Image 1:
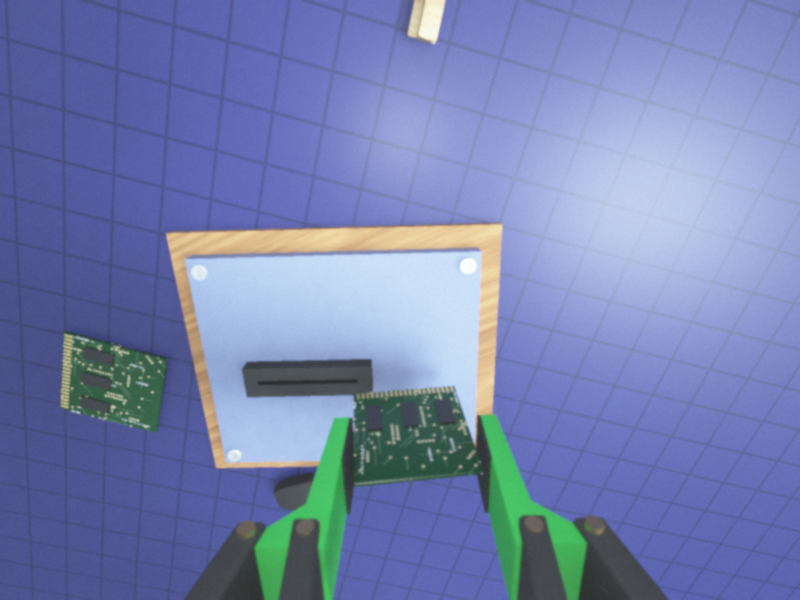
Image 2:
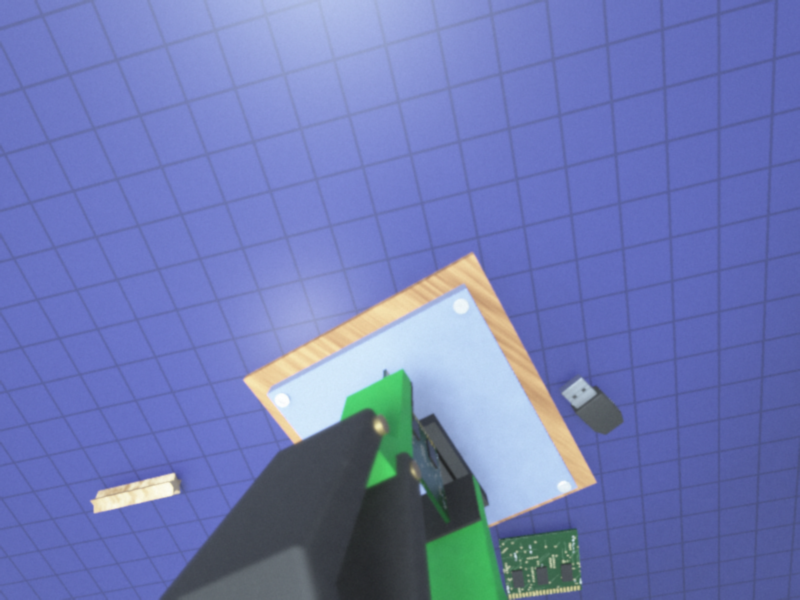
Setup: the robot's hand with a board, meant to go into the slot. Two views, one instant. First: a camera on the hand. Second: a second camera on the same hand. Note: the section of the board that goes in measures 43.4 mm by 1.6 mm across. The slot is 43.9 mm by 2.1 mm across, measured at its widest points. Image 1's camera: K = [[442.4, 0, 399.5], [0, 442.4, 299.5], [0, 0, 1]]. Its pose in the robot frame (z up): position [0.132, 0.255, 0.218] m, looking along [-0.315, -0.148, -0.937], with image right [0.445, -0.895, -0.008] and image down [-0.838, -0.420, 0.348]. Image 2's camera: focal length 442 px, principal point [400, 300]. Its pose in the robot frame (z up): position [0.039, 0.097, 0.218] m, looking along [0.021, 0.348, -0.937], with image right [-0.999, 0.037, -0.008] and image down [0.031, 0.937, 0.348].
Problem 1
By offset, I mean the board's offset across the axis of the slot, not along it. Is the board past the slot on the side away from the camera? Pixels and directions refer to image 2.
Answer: No
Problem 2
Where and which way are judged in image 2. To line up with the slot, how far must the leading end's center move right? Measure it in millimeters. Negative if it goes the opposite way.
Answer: 15.6
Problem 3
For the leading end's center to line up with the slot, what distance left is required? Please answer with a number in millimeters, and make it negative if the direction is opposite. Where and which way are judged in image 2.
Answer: -15.6
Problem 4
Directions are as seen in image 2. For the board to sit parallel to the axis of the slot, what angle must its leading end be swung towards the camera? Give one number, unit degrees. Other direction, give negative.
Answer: 8
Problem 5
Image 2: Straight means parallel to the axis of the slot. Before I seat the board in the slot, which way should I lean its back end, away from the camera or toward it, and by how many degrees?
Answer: Away from the camera, by 8 degrees.
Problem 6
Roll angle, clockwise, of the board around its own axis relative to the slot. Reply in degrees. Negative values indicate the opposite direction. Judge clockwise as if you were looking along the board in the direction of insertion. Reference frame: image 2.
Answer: 0
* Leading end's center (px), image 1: [404, 391]
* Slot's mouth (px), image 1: [307, 382]
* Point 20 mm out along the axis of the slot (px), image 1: [297, 408]
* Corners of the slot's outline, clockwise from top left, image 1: [257, 381], [357, 379], [357, 383], [258, 385]
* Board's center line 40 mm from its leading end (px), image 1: [416, 462]
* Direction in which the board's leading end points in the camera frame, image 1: [-0.10, -0.44, 0.89]
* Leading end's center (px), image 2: [409, 409]
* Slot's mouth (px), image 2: [449, 471]
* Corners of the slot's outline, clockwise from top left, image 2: [425, 439], [429, 437], [472, 501], [468, 503]
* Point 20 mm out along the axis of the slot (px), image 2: [454, 504]
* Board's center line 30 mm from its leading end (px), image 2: [413, 446]
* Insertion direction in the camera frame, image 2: [0.01, -0.35, 0.94]
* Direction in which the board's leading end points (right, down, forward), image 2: [-0.03, -0.21, 0.98]
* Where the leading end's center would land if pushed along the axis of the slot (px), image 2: [409, 403]
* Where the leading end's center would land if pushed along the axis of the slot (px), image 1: [404, 384]
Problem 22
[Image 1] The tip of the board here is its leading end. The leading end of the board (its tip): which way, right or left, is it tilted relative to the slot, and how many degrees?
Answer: Left, 7°
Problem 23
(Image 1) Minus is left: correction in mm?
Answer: -41.8 mm
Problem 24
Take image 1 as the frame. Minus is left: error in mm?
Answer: 41.8 mm
